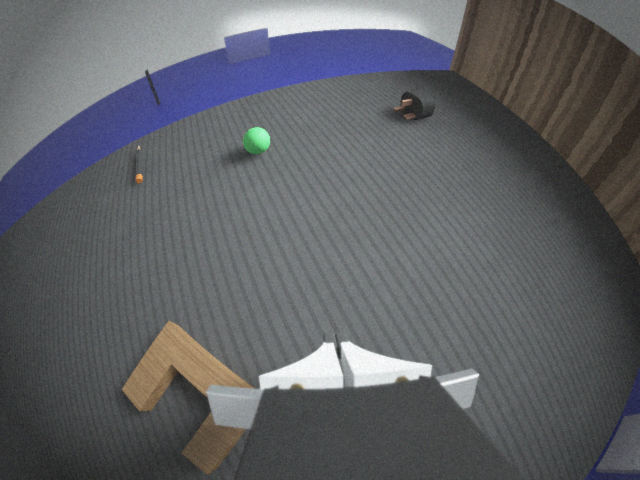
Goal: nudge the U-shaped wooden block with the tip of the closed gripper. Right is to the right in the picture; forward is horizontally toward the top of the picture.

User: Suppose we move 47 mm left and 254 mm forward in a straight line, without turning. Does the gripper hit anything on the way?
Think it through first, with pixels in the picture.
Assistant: Path of the gripper's tip: [335, 339] to [287, 104]
Height above the table: 41 mm to 41 mm
Nothing is in the way.
Answer: No
